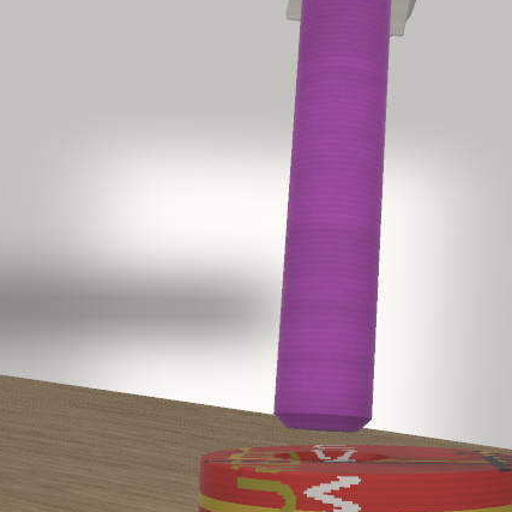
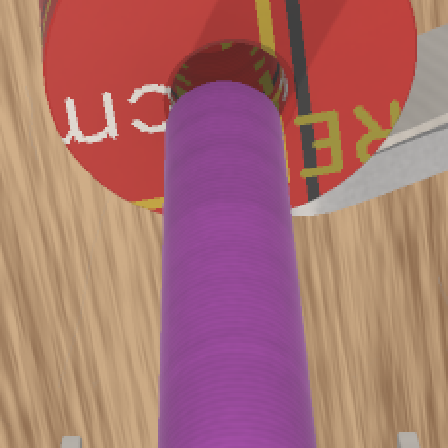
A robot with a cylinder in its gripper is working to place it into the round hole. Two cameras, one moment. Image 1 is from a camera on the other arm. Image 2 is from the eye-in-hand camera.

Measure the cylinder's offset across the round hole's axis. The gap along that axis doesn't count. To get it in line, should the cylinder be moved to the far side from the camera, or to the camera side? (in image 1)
To the camera side, 1.1 mm.
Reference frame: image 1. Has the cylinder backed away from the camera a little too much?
Yes
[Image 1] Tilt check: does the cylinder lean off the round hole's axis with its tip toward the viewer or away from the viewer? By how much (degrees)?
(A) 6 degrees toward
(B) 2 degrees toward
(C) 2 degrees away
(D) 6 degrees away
A
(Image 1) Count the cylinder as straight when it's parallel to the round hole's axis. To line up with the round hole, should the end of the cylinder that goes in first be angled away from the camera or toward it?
away
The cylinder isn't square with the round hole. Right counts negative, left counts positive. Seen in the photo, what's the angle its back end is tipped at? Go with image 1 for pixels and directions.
-3°
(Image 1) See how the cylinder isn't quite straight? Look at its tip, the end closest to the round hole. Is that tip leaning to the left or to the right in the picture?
Left
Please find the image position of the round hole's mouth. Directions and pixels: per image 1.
(331, 456)
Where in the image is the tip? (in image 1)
(321, 429)
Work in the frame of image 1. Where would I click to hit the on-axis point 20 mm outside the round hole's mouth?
(333, 265)
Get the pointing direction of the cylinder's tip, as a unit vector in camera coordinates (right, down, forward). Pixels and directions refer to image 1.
[-0.05, 0.97, -0.24]
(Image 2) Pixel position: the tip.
(223, 125)
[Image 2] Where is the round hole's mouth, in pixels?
(230, 98)
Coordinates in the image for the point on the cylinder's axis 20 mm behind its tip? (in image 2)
(228, 249)
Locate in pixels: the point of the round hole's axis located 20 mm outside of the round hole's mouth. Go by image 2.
(261, 223)
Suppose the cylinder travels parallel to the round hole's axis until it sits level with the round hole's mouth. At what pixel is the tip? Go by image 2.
(219, 110)
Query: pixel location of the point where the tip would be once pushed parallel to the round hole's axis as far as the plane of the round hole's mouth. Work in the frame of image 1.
(321, 455)
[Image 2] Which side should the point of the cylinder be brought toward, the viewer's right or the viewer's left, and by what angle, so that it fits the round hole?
The viewer's left, 5°
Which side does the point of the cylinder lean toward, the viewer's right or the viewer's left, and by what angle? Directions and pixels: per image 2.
The viewer's right, 5°
